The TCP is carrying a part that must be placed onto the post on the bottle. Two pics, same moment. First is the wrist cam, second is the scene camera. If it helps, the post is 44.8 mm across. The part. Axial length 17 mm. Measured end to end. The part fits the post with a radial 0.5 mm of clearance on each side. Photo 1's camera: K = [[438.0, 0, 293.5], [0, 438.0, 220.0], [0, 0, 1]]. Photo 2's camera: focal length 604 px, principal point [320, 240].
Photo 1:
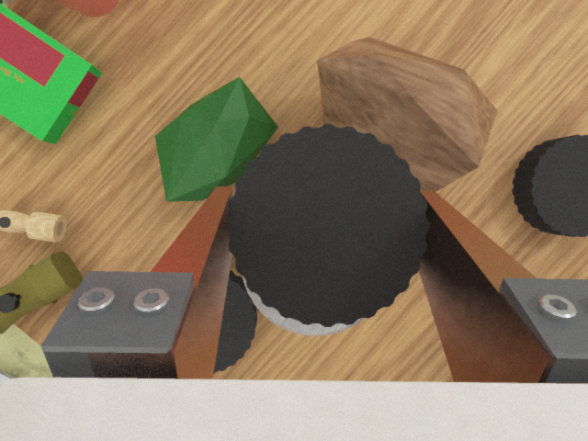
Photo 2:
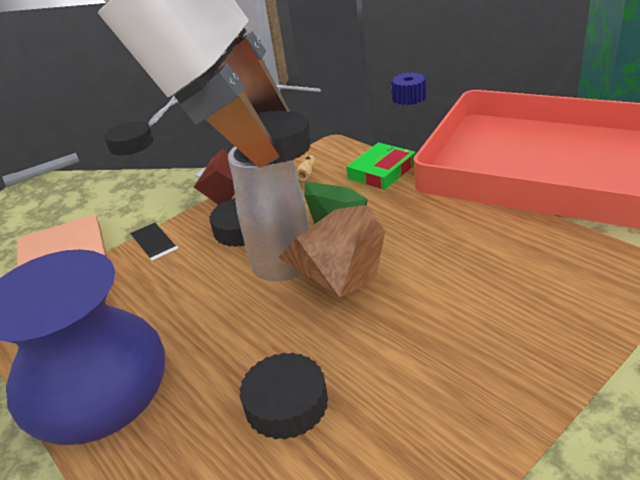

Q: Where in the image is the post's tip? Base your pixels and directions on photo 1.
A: [317, 262]
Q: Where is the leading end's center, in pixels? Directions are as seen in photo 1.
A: [323, 224]
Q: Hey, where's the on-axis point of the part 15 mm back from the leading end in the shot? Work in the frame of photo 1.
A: [327, 225]
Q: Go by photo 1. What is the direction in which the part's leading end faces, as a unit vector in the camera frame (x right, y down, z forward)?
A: [0.00, -0.01, 1.00]
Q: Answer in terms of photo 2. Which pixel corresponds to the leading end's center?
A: [274, 148]
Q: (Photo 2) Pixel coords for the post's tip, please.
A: [259, 150]
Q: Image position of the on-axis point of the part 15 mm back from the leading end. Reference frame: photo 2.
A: [271, 127]
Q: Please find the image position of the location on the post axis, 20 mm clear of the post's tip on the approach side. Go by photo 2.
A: [253, 124]
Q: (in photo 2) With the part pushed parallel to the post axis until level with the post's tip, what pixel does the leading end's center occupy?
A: [274, 150]
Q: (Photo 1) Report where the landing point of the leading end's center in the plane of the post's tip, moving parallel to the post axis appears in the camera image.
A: [322, 224]
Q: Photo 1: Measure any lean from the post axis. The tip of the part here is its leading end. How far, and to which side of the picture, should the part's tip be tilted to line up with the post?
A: 3° to the left
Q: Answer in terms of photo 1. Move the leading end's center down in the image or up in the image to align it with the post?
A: Down
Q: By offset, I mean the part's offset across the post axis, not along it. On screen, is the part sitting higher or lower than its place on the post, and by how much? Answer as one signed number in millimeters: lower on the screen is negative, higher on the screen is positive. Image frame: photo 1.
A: +11.2 mm
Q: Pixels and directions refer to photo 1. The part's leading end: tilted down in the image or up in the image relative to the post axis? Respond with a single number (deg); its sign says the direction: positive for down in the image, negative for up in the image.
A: 3
